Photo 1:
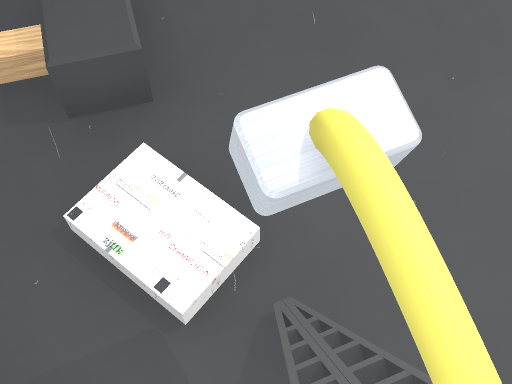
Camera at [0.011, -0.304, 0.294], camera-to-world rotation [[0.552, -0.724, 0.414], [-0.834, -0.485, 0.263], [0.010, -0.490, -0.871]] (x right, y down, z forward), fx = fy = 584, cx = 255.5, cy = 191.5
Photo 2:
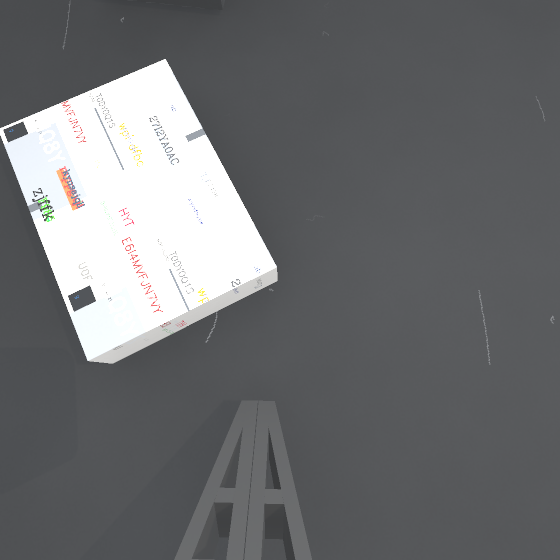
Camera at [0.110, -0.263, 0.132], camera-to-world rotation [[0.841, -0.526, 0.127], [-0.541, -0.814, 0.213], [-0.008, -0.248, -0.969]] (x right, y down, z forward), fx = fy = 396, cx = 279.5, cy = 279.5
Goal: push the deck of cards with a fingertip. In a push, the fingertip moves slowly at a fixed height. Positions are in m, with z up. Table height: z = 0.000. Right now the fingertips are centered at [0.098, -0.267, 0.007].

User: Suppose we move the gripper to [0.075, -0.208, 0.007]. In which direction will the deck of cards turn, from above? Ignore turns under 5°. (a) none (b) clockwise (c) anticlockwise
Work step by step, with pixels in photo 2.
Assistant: The push goes from [258, 415] to [99, 292].
In photo 2, it goes mostly left.
The center of mass is at [139, 206].
The push's line passes below the center of mass.
Pushing left, below the center of mass, turns it clockwise.
Answer: b
